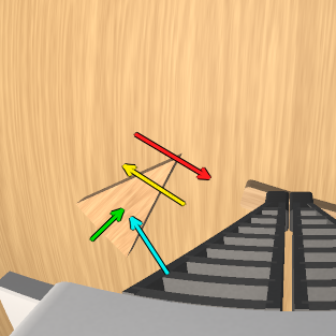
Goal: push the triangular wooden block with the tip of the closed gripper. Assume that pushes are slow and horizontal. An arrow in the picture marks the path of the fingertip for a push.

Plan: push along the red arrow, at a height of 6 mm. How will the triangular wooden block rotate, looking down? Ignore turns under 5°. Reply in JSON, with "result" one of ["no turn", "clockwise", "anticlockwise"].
{"result": "clockwise"}
